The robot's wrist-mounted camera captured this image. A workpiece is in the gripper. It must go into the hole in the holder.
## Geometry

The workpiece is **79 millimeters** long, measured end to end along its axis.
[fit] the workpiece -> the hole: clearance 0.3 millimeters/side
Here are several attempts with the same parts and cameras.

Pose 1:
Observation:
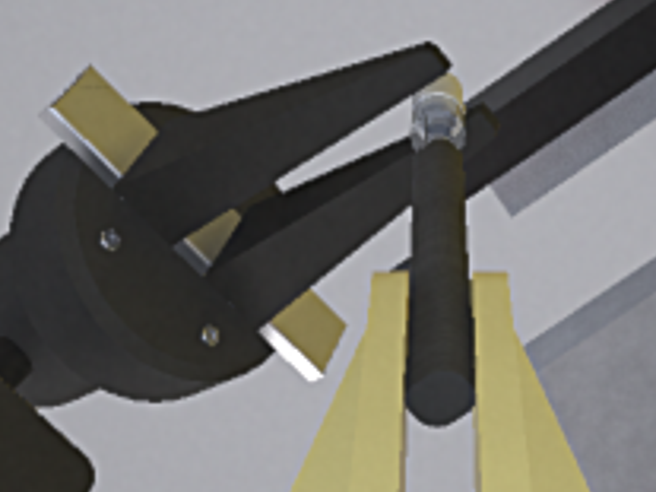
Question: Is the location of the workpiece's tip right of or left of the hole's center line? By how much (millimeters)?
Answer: 0.0 mm
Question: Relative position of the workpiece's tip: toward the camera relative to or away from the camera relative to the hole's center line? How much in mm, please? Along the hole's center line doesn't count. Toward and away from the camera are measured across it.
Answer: 0.0 mm
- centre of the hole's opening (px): [437, 135]
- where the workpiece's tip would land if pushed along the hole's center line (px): [437, 135]
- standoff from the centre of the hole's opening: 4.5 mm

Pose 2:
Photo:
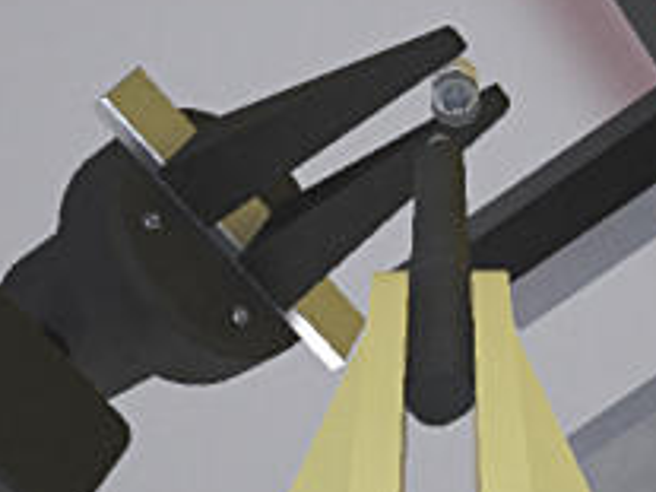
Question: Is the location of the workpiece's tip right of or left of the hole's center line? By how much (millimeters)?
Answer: left, 3.2 mm
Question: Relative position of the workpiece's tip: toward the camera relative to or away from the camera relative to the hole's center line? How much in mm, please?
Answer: away, 0.1 mm
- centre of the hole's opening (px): [455, 102]
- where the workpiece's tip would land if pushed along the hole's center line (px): [440, 103]
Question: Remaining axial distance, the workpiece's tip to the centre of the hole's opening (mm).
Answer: Unclear at this size: roughly 15 to 40 mm. A closer look would settle it.

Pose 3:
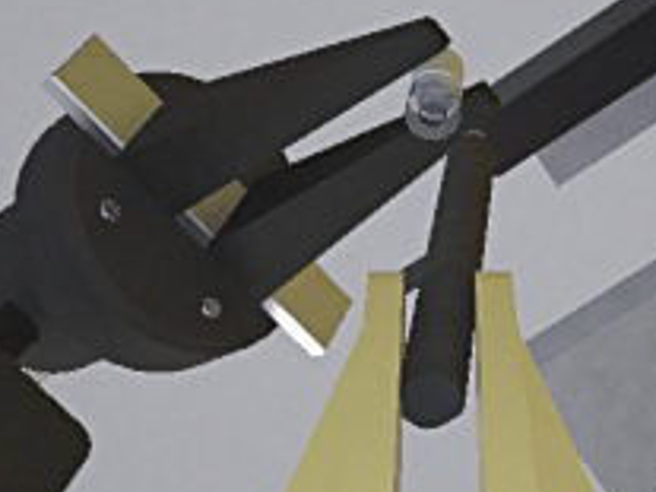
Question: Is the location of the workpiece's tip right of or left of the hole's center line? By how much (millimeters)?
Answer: right, 8.4 mm
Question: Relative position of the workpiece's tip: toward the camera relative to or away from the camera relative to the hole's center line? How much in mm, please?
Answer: away, 4.0 mm
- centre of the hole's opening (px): [432, 114]
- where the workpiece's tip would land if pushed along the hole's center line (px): [474, 136]
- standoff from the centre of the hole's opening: 1.4 mm

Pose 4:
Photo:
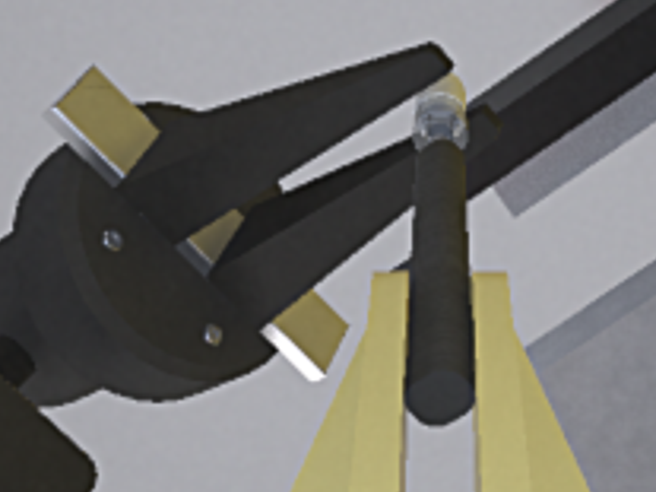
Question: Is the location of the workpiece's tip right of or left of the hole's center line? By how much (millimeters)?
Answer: 0.0 mm
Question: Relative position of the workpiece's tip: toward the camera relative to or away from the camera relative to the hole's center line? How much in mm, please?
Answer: 0.0 mm
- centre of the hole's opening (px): [440, 135]
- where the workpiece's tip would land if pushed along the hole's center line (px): [440, 135]
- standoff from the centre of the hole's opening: 4.6 mm

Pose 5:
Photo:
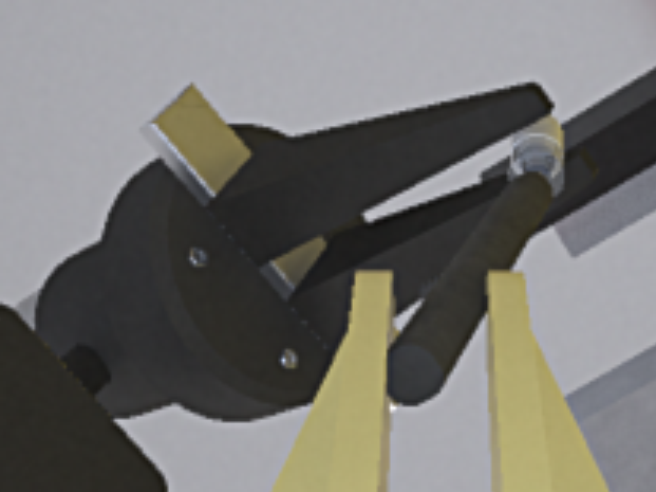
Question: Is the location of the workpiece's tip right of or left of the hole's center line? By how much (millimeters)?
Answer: 0.0 mm
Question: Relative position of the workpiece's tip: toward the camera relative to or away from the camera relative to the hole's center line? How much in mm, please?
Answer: 0.0 mm
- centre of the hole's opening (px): [536, 176]
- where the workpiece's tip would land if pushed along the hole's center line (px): [536, 176]
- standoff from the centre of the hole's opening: 2.4 mm
